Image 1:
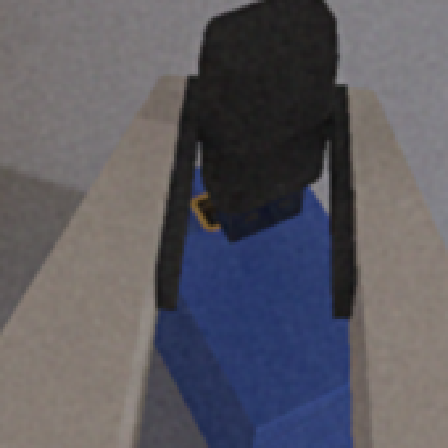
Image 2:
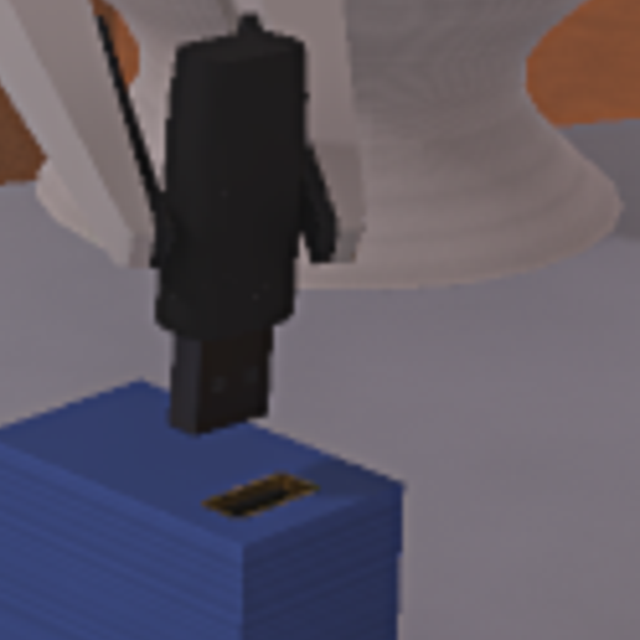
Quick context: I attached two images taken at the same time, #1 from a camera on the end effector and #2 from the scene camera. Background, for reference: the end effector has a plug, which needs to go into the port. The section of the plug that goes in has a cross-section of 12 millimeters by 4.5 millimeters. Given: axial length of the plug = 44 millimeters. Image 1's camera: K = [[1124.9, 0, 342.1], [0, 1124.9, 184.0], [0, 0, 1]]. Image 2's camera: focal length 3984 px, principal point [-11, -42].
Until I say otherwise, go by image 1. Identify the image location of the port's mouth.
[238, 200]

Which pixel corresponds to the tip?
[259, 217]

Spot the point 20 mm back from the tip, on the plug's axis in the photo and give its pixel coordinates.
[264, 143]

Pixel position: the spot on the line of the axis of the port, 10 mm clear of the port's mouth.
[242, 165]

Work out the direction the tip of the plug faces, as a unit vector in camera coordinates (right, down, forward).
[-0.09, 0.52, 0.85]

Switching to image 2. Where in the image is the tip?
[218, 421]

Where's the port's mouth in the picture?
[260, 496]

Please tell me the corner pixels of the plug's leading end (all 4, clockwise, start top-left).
[166, 426], [241, 405], [269, 416], [194, 438]

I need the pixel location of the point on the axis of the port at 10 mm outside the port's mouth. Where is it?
[263, 413]

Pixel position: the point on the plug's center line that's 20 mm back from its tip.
[228, 253]

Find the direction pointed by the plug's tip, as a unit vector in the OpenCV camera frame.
[-0.04, 0.97, 0.24]

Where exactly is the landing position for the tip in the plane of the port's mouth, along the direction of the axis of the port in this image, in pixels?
[216, 474]

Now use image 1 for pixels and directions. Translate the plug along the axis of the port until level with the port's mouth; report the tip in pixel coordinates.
[257, 239]

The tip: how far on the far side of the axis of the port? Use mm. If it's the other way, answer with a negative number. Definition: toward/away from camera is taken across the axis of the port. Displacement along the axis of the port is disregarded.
-7

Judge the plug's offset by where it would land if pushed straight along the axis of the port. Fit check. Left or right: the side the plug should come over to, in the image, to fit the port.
Left

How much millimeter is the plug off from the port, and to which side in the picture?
4 mm to the right

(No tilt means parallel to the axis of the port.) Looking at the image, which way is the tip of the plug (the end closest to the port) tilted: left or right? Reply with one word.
right

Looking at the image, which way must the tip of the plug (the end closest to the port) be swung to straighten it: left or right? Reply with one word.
left

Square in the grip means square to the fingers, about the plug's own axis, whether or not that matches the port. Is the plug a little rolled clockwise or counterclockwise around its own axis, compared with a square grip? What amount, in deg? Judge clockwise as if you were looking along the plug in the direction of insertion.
30 degrees counterclockwise

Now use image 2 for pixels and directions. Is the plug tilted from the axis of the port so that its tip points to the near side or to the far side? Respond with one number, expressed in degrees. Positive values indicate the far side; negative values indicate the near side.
-2

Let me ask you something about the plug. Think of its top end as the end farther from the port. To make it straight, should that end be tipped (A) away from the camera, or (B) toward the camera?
B
